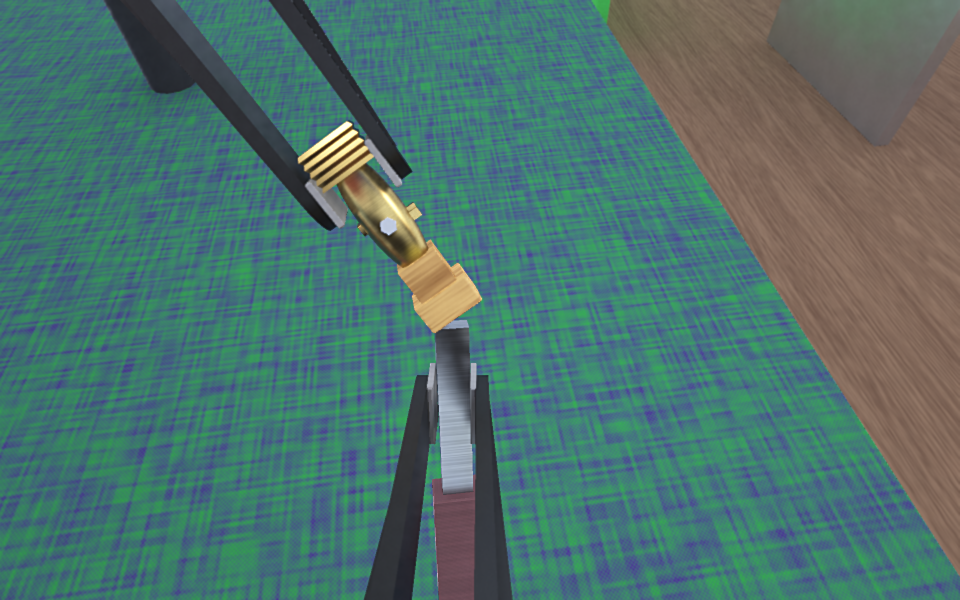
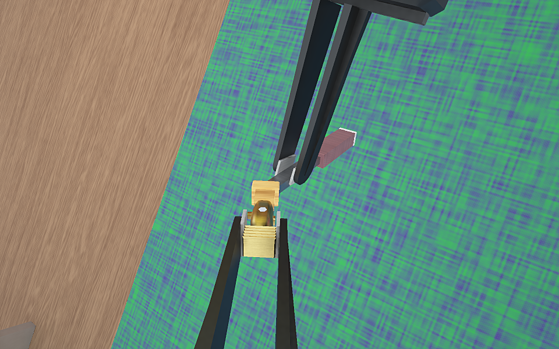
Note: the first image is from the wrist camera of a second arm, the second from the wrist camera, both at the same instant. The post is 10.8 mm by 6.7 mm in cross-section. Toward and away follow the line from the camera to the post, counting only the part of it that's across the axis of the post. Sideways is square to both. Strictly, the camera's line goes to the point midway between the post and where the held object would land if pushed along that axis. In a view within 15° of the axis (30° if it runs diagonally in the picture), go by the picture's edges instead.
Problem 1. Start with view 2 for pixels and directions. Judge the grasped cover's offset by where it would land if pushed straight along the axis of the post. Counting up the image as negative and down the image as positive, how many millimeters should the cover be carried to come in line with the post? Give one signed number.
+1.5 mm

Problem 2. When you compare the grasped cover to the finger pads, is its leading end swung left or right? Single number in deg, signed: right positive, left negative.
0

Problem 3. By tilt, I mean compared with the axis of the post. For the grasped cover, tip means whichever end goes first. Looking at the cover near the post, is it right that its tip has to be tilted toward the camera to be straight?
Yes

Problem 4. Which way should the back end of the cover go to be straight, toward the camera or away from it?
Away from the camera, by 25°.

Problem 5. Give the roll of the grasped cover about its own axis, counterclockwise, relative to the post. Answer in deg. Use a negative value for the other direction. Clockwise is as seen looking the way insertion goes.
2

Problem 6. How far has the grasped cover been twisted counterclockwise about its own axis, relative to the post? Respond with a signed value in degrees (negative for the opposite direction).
2
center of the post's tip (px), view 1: [451, 324]
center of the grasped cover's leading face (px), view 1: [455, 309]
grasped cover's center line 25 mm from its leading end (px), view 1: [408, 247]
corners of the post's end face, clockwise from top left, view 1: [433, 321], [466, 319], [469, 327], [435, 329]
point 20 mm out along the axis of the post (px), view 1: [449, 264]
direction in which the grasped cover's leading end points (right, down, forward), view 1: [0.55, 0.74, 0.39]
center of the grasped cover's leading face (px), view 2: [265, 189]
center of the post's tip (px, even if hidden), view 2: [271, 188]
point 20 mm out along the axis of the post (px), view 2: [254, 200]
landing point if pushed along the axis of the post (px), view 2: [270, 186]
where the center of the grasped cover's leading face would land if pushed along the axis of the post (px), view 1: [455, 325]

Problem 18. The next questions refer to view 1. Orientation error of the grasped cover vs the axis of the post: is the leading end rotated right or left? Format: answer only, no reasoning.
right

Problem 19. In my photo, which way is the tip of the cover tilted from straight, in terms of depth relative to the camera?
Away from the camera

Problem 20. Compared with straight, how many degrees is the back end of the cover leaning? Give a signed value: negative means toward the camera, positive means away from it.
-6°
